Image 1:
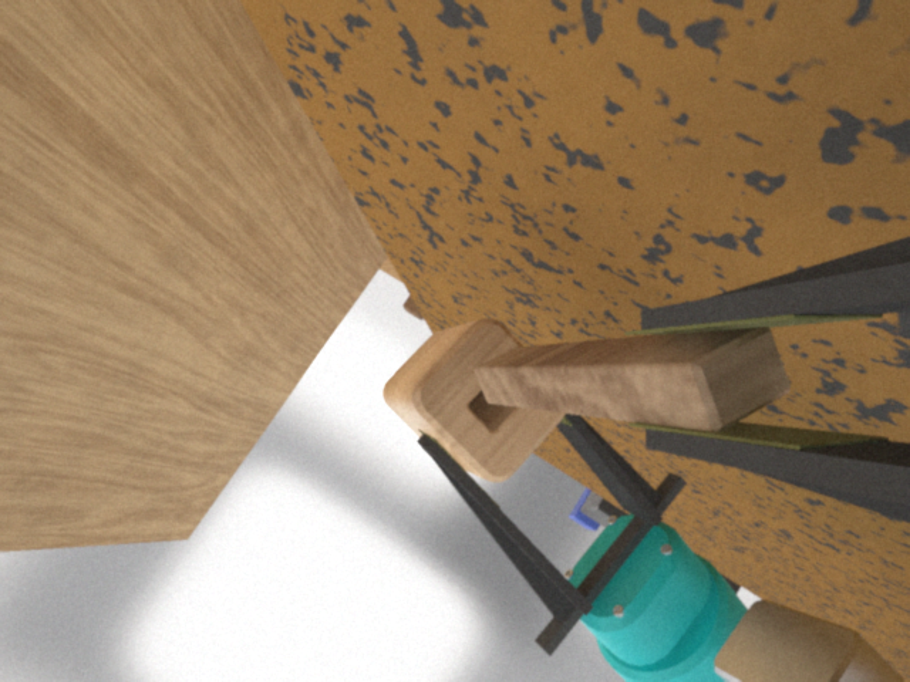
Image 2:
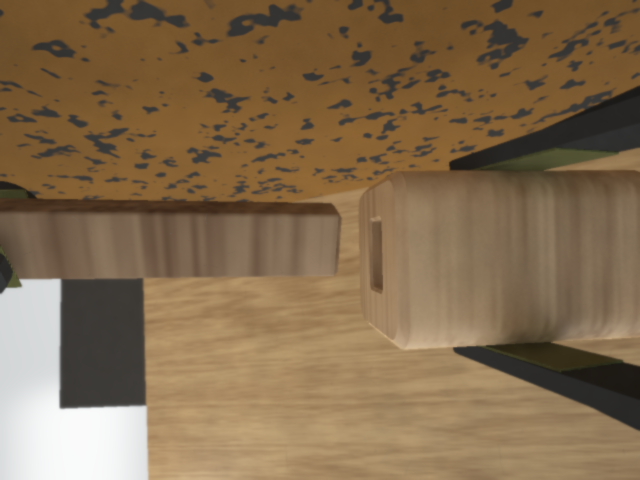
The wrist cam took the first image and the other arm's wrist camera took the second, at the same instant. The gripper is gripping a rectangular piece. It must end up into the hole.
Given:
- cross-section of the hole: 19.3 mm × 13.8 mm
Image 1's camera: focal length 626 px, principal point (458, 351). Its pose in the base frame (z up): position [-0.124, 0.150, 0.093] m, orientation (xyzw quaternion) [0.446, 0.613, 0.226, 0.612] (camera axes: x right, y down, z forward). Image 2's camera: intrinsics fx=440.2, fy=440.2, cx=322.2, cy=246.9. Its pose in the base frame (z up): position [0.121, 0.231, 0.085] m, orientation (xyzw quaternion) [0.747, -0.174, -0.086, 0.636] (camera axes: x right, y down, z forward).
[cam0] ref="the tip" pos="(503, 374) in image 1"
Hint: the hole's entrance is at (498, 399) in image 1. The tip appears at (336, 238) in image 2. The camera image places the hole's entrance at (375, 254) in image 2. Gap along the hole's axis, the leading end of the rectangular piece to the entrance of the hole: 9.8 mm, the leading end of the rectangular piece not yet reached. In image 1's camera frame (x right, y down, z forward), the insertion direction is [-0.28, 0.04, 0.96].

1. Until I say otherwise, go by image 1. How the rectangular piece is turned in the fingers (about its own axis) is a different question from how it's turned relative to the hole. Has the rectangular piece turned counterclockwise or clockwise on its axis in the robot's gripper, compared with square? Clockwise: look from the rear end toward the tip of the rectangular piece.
Counterclockwise
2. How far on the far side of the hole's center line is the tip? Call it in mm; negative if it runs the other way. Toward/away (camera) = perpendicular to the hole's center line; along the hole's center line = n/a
-2.3
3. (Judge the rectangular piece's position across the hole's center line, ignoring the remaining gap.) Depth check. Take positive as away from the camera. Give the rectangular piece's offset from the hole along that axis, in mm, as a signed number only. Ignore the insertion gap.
-2.3
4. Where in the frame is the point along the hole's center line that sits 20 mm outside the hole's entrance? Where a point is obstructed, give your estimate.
(520, 401)
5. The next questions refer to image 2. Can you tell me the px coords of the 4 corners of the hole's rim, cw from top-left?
(369, 221), (380, 218), (382, 291), (370, 286)
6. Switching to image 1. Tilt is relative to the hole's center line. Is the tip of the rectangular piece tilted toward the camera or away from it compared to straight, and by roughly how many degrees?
Toward the camera, 3°
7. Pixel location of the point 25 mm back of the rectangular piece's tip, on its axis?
(536, 375)
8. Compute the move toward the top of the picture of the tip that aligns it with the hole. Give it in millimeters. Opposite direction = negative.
-8.6
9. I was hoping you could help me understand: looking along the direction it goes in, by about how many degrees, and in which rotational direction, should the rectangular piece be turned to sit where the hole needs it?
22° counterclockwise
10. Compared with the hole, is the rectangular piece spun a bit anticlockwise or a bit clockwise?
clockwise
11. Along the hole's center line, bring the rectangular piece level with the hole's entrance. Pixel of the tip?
(493, 375)
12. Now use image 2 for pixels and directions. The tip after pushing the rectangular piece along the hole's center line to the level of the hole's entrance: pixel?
(369, 238)
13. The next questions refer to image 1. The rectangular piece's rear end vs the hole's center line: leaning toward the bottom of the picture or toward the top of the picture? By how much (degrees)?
1° down
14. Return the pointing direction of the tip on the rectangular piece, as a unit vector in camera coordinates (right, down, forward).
[-0.32, 0.03, 0.95]
